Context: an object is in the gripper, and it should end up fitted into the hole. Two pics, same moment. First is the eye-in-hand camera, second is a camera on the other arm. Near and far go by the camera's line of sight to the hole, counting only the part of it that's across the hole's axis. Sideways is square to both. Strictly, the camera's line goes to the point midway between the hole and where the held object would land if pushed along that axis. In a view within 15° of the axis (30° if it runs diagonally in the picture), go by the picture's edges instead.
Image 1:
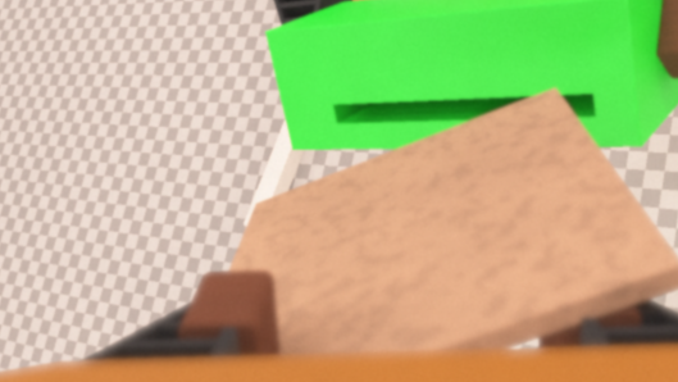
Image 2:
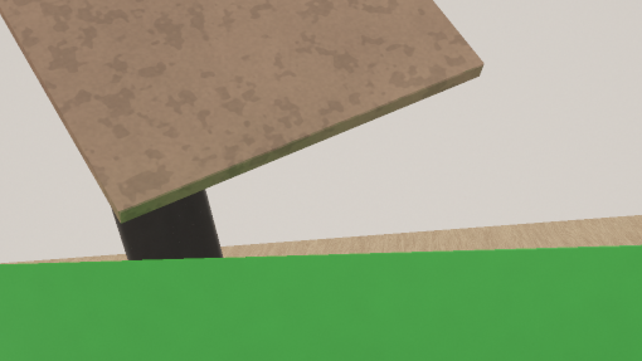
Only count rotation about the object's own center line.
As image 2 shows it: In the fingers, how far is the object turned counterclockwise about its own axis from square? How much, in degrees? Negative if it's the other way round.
-20.0

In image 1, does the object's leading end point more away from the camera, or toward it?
away

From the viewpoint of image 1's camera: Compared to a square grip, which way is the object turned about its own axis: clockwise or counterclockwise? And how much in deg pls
counterclockwise, 20.0°

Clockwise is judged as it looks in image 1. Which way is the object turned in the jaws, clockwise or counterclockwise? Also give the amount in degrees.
counterclockwise, 20.0°
